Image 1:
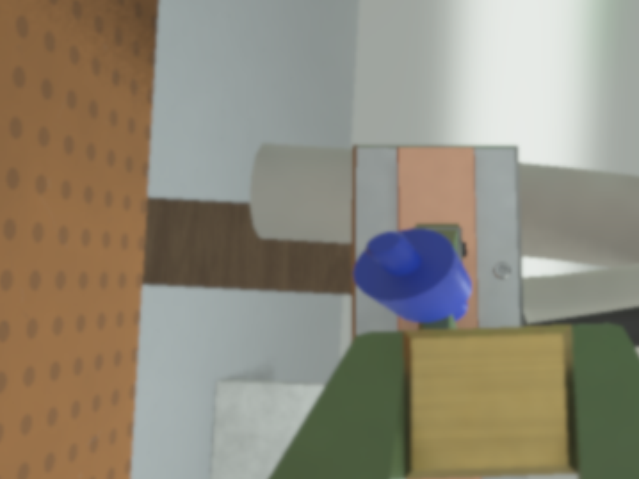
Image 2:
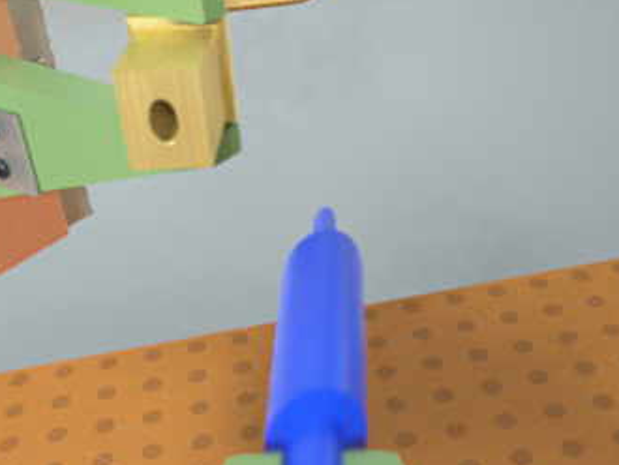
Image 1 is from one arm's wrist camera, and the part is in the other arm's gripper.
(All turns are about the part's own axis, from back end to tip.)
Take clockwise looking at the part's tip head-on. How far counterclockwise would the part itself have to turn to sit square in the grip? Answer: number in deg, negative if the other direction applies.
-16

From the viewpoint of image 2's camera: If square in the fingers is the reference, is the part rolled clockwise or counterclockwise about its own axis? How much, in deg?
Clockwise, 16°

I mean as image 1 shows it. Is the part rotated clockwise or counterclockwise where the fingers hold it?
Counterclockwise
